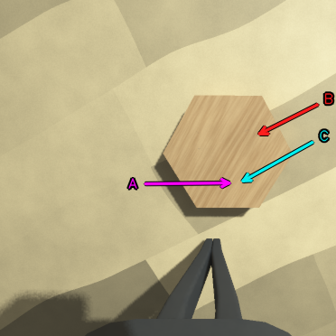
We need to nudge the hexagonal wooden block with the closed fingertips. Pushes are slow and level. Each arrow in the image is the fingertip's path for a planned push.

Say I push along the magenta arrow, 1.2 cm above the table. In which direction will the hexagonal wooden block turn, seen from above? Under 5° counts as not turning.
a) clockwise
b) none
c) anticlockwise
c
